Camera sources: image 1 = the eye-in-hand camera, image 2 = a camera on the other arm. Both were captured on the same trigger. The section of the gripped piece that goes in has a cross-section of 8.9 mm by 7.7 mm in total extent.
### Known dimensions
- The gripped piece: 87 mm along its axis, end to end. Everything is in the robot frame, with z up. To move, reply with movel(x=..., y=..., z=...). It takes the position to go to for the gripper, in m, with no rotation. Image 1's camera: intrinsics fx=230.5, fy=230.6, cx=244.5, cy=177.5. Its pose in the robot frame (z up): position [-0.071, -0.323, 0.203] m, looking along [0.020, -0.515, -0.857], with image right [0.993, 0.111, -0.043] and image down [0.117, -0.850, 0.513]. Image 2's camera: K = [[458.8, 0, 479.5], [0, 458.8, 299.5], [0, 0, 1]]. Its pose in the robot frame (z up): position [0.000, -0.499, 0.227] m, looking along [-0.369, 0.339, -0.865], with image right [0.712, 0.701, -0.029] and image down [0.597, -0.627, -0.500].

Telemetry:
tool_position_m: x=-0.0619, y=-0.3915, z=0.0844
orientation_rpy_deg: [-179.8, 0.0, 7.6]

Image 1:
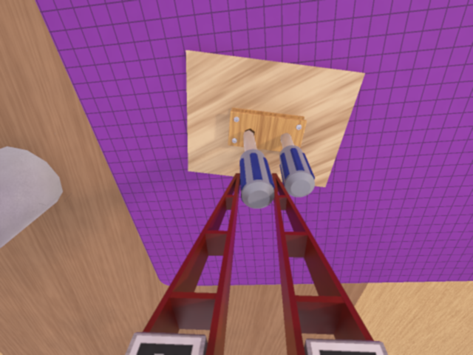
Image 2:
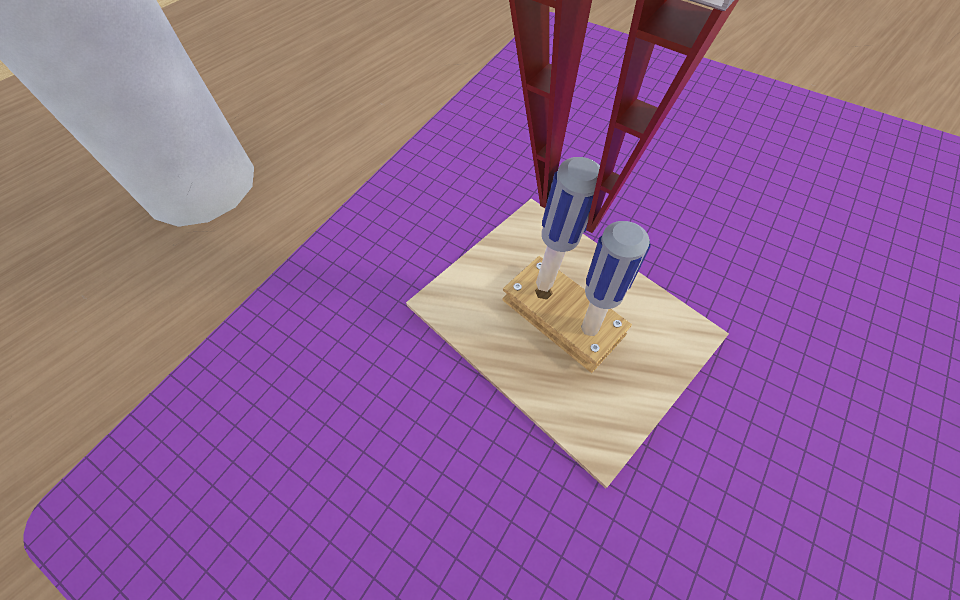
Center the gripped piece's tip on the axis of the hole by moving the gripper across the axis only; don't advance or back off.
movel(x=-0.0609, y=-0.3921, z=0.0844)

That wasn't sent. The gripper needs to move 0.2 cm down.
movel(x=-0.0619, y=-0.3915, z=0.0824)
